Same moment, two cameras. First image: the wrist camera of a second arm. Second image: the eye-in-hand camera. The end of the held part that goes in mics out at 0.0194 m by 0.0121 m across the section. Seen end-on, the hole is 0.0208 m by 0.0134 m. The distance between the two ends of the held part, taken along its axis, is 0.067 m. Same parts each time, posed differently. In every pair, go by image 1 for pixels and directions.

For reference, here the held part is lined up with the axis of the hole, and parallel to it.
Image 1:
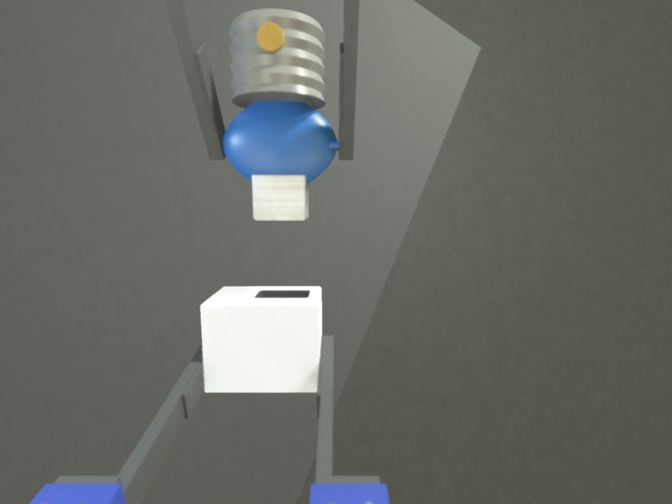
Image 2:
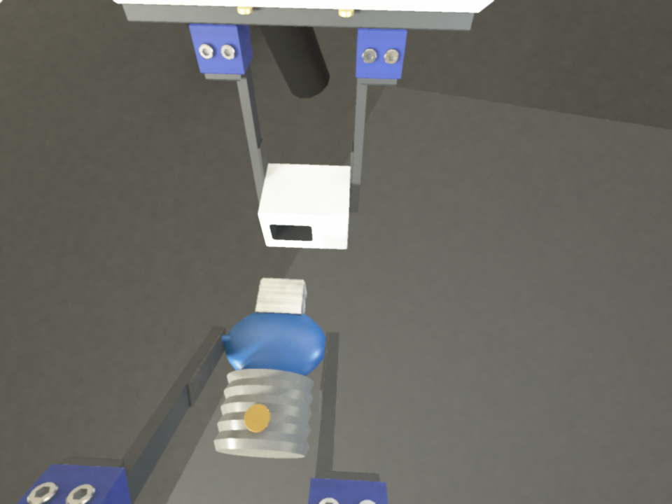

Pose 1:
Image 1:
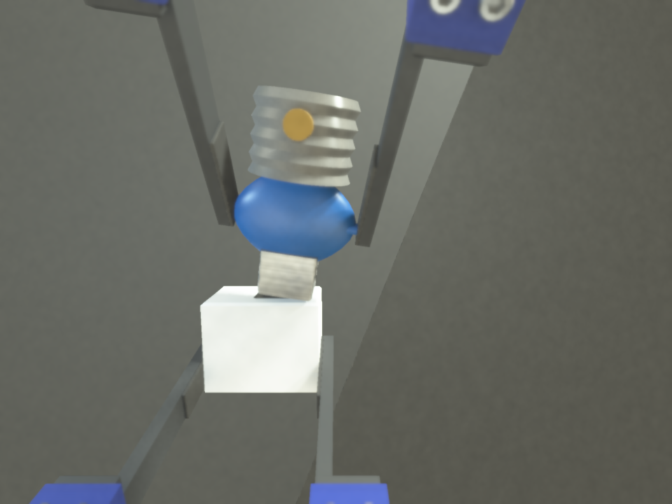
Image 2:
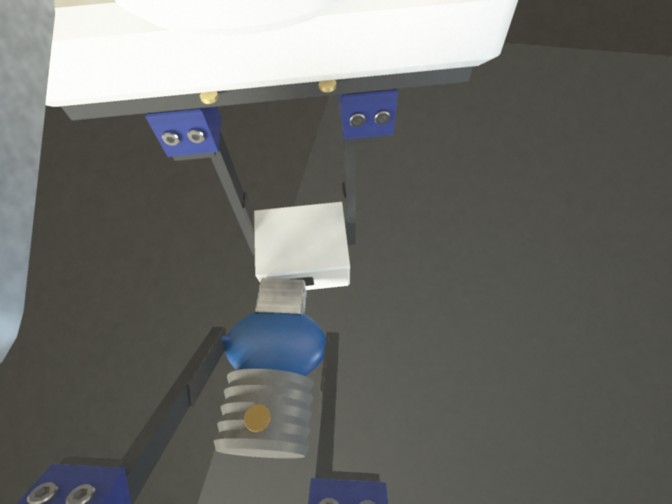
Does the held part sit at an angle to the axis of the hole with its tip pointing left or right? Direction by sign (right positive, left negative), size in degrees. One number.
-7
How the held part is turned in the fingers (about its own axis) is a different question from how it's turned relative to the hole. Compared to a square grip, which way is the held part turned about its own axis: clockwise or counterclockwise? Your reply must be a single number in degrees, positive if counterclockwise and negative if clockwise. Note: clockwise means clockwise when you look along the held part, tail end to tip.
0
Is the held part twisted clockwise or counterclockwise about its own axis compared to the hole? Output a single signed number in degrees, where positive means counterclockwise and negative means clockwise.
-2
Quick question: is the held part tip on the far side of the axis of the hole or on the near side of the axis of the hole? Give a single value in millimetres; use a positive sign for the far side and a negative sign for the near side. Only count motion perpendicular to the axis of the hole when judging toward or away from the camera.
-8.7
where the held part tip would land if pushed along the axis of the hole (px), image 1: [286, 299]
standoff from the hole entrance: 3.3 mm

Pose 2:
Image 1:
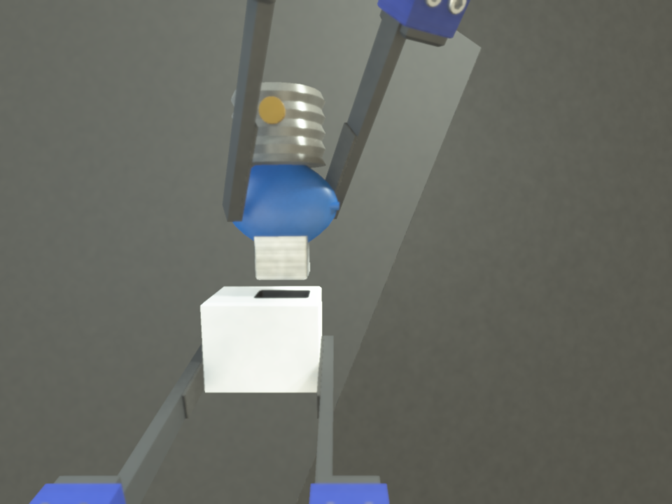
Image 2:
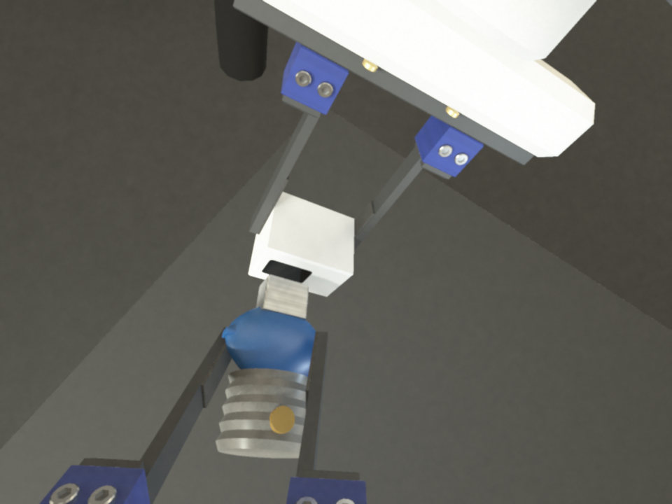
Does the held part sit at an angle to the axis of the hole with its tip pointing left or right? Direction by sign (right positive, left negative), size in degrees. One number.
0
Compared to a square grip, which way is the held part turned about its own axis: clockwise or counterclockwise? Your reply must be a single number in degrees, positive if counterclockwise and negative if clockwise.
-28
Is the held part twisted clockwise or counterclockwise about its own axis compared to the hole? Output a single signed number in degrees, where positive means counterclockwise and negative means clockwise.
0
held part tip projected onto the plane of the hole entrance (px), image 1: [283, 293]
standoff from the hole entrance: 6.9 mm

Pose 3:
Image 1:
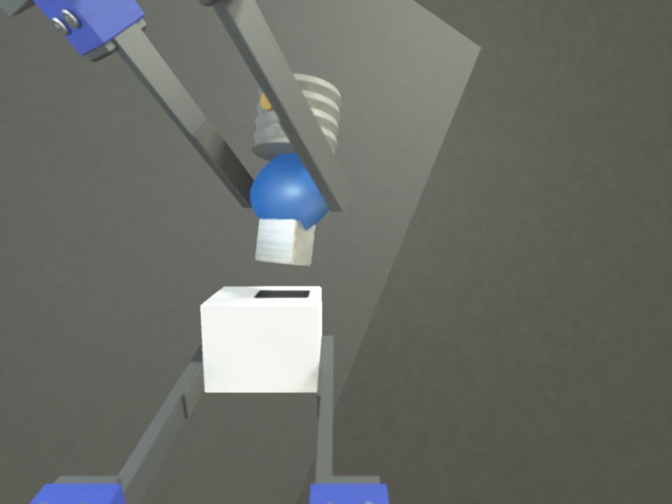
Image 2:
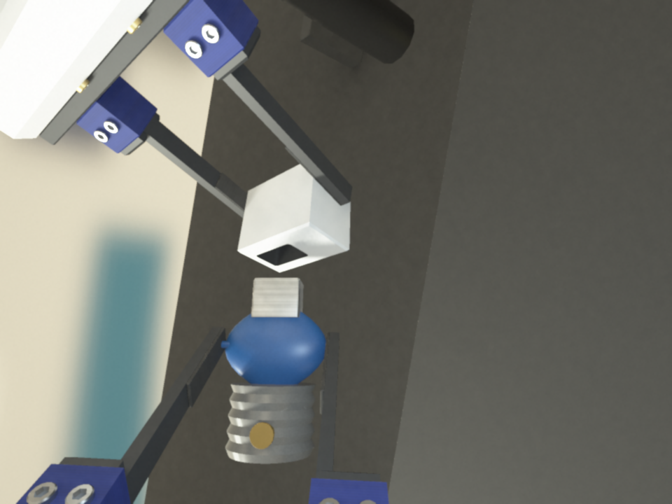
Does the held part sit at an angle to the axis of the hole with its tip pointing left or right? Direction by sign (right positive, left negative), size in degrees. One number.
-7
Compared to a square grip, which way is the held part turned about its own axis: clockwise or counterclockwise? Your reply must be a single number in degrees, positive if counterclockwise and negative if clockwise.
2
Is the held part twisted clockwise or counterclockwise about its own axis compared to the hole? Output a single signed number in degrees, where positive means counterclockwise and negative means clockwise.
-35
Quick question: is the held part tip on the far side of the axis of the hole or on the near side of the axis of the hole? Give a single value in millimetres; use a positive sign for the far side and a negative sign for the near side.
0.2
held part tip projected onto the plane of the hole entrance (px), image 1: [283, 293]
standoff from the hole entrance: 12.0 mm

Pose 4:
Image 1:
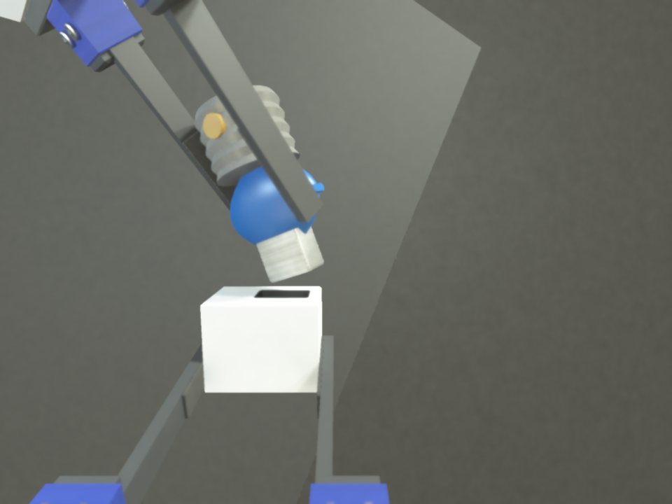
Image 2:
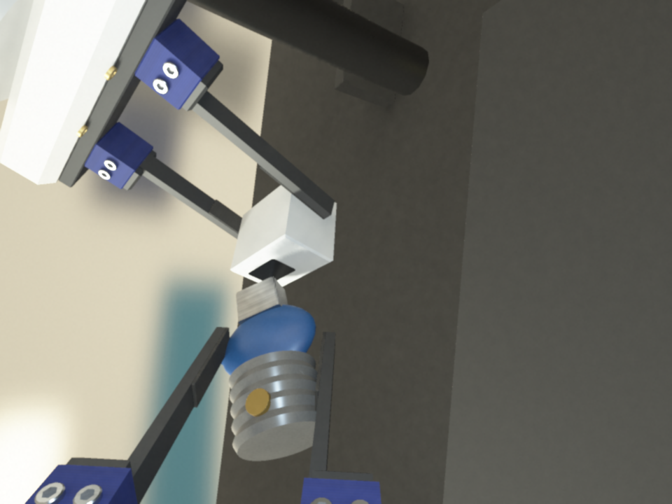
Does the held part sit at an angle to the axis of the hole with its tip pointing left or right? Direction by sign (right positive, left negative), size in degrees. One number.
19
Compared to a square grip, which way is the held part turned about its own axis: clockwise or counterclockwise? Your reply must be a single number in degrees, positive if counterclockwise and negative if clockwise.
21
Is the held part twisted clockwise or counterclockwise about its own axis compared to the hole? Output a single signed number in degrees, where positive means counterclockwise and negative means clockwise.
-27
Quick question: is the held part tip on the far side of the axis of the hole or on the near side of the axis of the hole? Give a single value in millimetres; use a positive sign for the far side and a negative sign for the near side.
-1.2
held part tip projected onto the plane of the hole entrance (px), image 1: [298, 294]
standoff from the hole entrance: 8.1 mm
